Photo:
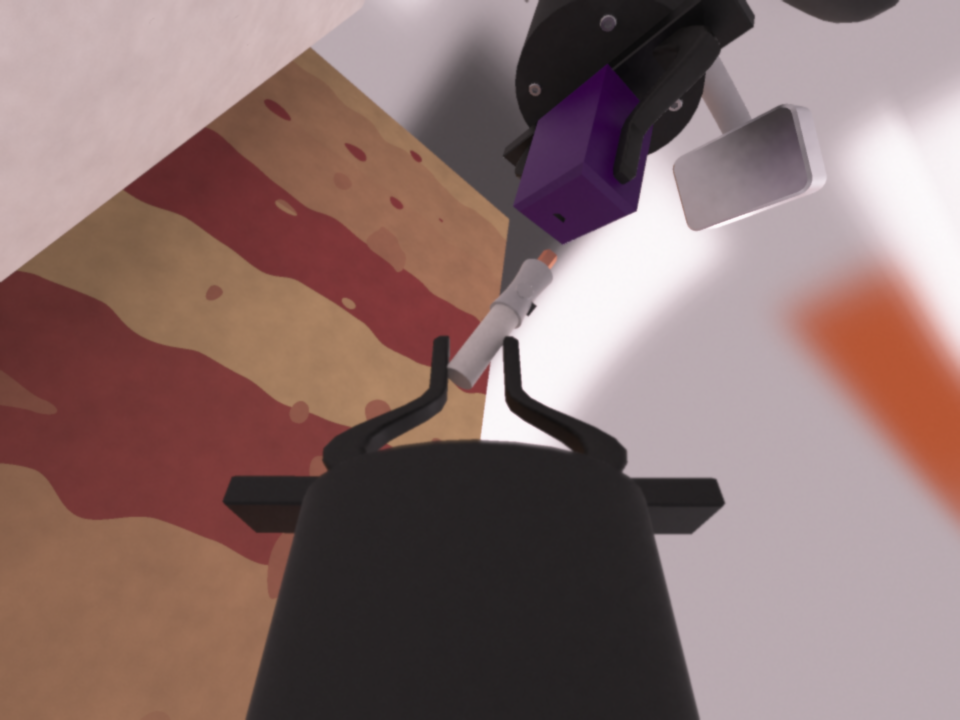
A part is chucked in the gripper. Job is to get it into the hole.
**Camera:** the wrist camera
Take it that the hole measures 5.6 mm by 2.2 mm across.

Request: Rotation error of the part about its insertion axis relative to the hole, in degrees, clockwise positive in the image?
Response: -21
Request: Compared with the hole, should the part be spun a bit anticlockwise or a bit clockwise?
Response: clockwise
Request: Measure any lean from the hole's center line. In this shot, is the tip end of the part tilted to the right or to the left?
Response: It's tilted to the right.
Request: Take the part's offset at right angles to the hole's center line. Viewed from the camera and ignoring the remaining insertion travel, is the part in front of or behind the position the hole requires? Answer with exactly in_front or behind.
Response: in_front
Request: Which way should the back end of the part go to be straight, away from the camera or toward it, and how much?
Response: Away from the camera, 12 degrees.
